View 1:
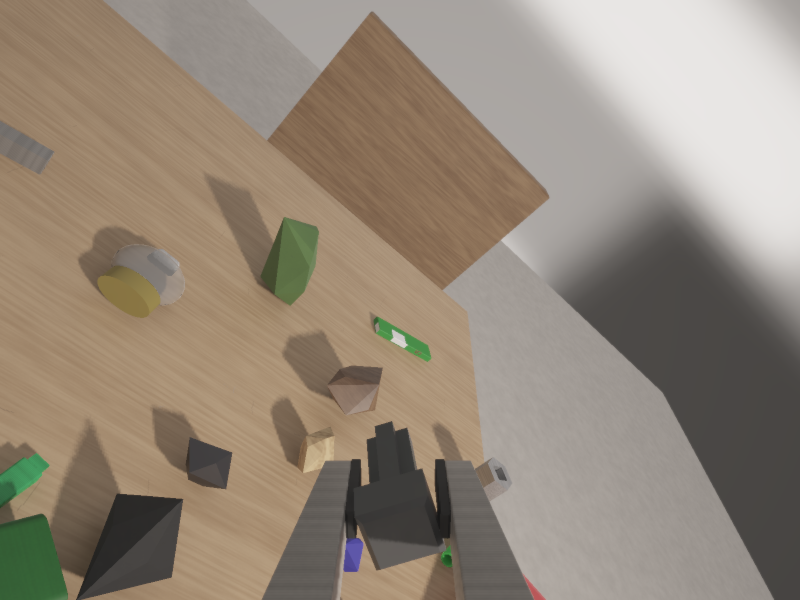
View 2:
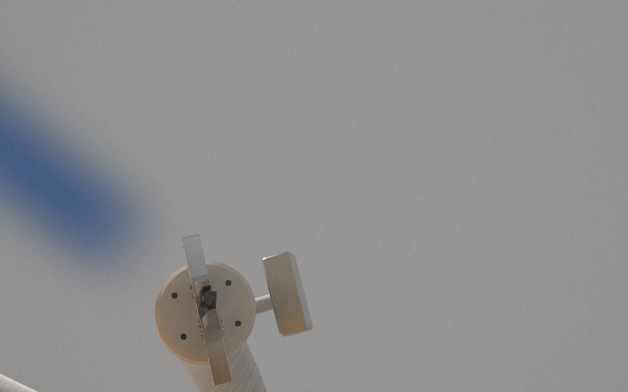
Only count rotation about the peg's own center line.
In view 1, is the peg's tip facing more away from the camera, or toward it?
away
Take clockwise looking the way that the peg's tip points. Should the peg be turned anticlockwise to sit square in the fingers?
no
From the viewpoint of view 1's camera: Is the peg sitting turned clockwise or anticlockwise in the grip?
anticlockwise
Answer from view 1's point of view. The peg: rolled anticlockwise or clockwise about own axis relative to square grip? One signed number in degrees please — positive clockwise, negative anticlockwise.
-16
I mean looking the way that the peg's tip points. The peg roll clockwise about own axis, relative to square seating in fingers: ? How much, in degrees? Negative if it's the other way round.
-16
